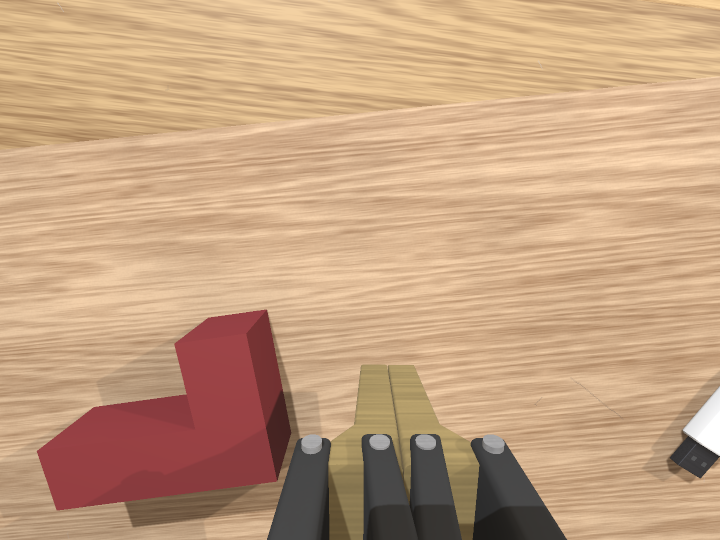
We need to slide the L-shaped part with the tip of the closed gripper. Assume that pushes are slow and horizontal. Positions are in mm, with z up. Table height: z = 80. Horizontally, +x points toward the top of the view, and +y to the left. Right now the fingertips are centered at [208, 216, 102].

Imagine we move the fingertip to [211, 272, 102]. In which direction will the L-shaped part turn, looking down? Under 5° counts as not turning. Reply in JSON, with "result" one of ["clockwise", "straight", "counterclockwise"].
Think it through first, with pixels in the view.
The push goes from [386, 396] to [221, 388].
In the view, it goes mostly left.
The center of mass is at [192, 420]. Projected to the push's height, it's at [182, 433].
The push's line passes above the center of mass.
Pushing left, above the center of mass, turns it counterclockwise.
Answer: {"result": "counterclockwise"}
